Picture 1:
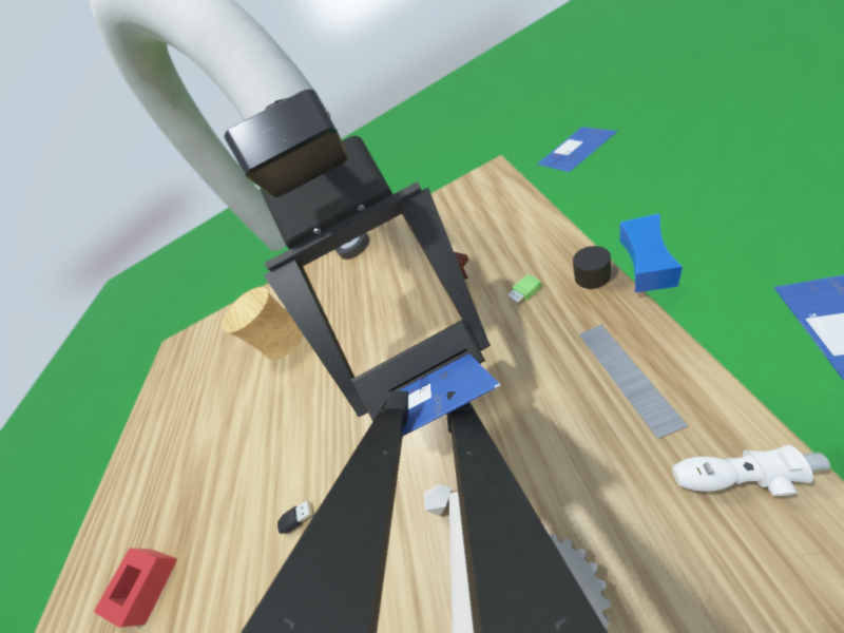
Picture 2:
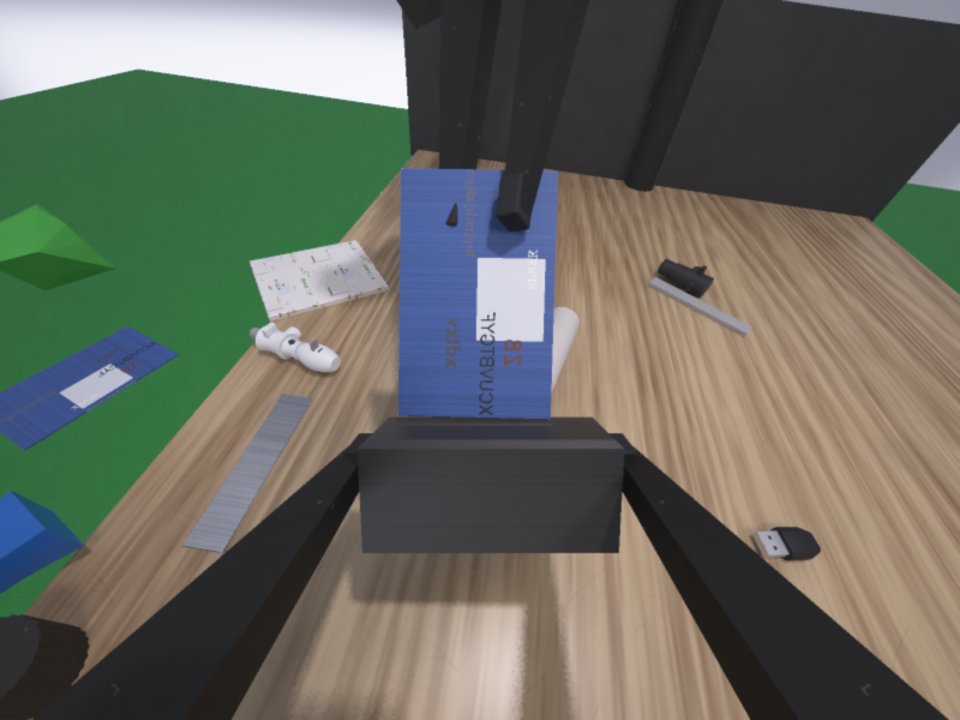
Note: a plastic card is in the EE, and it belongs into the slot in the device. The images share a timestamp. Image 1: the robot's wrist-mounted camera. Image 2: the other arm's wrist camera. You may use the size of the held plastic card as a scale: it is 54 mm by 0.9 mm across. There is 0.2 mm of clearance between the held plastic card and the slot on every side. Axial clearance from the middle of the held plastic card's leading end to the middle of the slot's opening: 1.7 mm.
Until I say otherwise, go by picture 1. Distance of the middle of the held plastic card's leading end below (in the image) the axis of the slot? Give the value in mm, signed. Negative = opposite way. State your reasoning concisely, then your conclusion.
Leading end at (430, 374), slot at (428, 370)
Gap along the axis ≈ 1.7 mm
Pushed straight in, it lands at (430, 374)
Its miss has a component of 3.6 px toward the bottom of the picture
Scale that way ≈ 1.62 px/mm
Offset = 3.6 / 1.62 = 2.2 mm
Answer: 2.2

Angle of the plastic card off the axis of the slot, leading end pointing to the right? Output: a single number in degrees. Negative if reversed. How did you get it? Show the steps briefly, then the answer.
Leading end at (430, 374)
50 mm back along its center line: (431, 394)
If it were straight, that would be at (428, 384)
The difference has a component of 2.7 px to the right
At about 2.16 px/mm, that's 2.7 / 2.16 = 1.2 mm
Its rear end leans asin(1.2 / 50) = 1° that way, so its leading end points to the left
Answer: -1

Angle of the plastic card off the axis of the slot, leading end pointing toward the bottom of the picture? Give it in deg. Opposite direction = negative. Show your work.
Leading end at (430, 374)
50 mm back along its center line: (431, 394)
If it were straight, that would be at (428, 384)
The difference has a component of 10.1 px toward the bottom of the picture
At about 2.18 px/mm, that's 10.1 / 2.18 = 4.6 mm
Its rear end leans asin(4.6 / 50) = 5° that way, so its leading end points toward the top of the picture
Answer: -5

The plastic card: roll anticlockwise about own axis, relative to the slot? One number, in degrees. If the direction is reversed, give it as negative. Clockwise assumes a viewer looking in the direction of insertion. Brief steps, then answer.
Across its leading end, its midline runs from (394, 393) to (467, 355)
Matched to the slot, that would run from (394, 394) to (467, 354)
So it's rolled about 1° clockwise
Answer: -1

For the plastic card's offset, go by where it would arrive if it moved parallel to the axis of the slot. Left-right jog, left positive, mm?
1.5 mm

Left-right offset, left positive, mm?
-1.5 mm

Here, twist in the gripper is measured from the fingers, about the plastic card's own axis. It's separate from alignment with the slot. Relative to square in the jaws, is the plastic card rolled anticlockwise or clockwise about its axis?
anticlockwise
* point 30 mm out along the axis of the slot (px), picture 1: (426, 375)
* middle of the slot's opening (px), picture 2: (474, 424)
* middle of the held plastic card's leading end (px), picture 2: (474, 417)
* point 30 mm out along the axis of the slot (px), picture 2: (474, 338)
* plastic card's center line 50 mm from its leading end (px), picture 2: (477, 275)
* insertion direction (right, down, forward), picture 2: [0.00, 0.99, 0.14]
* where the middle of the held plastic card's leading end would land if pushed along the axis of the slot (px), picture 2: (474, 422)
